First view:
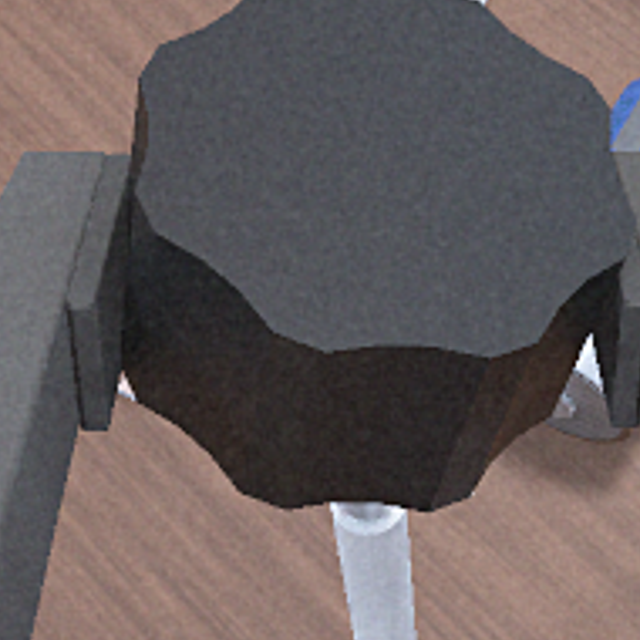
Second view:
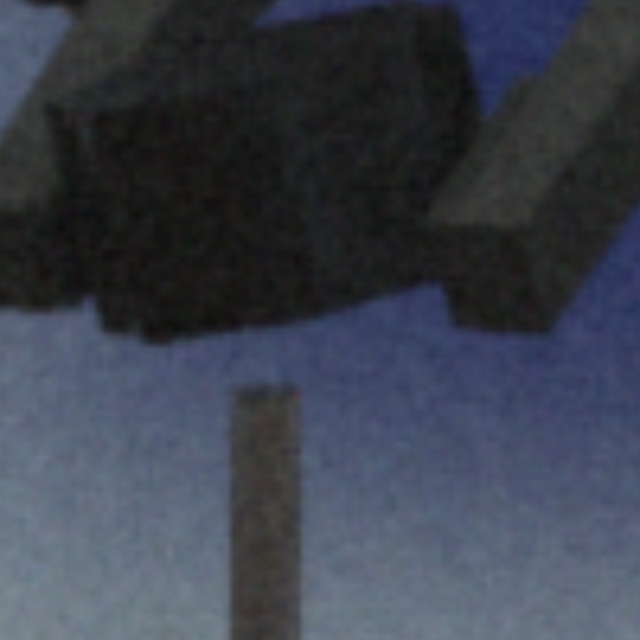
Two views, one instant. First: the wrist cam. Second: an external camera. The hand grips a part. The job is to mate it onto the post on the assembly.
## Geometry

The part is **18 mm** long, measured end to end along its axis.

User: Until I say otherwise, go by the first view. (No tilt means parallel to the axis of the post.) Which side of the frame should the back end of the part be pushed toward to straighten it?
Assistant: Left
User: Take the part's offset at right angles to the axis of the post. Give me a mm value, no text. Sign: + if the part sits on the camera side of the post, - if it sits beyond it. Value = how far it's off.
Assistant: 7.1
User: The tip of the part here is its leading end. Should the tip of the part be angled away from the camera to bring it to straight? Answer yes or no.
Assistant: yes
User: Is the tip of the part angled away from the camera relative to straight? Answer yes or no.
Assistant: no
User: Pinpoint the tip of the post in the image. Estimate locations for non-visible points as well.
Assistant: (342, 281)
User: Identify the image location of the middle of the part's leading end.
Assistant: (340, 321)
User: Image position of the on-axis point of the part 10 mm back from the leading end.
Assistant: (365, 228)
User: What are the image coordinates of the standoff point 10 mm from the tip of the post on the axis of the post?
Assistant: (333, 205)
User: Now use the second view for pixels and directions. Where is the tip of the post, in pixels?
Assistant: (266, 389)
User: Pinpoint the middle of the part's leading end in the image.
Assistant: (307, 285)
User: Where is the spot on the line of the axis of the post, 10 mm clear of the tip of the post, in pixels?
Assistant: (266, 254)
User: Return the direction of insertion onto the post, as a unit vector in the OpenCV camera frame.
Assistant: [0.01, 0.99, 0.15]
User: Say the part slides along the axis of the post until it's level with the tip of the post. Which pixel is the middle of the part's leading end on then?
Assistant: (306, 373)
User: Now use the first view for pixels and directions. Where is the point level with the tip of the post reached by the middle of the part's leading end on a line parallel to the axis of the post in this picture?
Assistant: (346, 368)
